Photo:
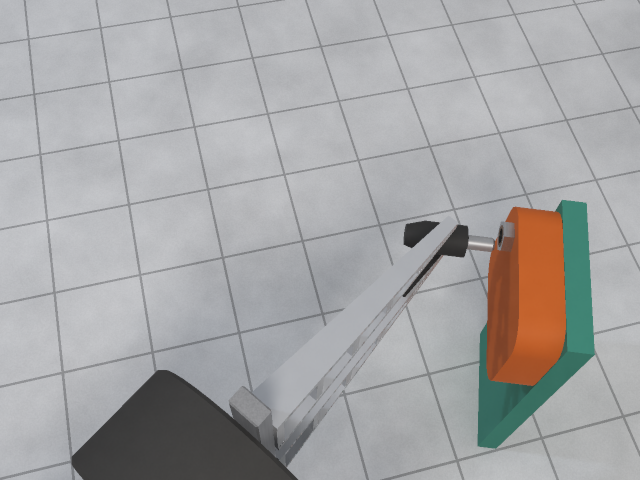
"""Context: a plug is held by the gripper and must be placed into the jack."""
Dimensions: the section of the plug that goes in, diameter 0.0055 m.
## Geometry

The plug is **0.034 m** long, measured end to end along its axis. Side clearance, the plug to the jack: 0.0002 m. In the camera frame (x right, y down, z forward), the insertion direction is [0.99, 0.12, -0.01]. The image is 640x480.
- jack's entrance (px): (500, 235)
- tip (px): (493, 245)
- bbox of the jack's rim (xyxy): [498, 228, 502, 243]
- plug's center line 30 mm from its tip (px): (415, 235)
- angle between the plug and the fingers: 56 degrees
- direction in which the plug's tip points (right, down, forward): [0.99, 0.12, -0.01]
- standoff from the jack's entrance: 0.003 m
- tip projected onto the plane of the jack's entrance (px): (500, 246)

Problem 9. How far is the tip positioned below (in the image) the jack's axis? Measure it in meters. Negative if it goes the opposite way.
0.004

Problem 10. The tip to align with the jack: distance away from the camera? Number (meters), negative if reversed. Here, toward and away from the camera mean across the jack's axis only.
0.002

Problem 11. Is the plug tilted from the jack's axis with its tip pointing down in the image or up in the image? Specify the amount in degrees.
0 degrees
